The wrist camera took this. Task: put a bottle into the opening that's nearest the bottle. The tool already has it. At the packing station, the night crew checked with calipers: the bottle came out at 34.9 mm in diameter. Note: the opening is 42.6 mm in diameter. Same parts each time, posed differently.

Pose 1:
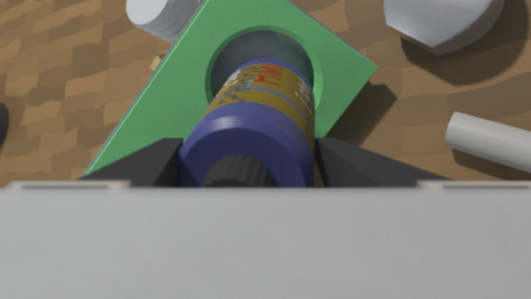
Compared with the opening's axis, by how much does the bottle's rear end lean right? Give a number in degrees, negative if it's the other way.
-11.5
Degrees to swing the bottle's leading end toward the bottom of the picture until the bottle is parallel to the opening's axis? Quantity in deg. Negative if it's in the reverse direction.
5.3
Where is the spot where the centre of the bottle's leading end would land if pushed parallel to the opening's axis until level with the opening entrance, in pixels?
(266, 97)

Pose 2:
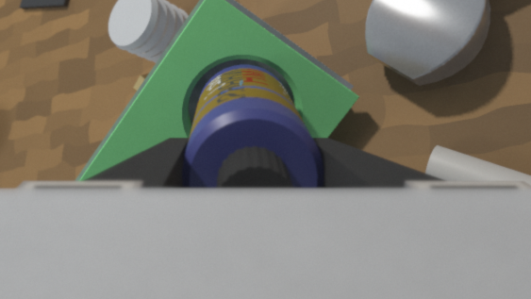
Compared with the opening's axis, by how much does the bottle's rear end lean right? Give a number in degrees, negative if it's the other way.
-0.3
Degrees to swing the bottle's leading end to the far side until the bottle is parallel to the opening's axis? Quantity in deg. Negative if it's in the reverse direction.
0.6
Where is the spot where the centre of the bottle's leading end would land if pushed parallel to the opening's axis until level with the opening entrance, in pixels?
(243, 108)
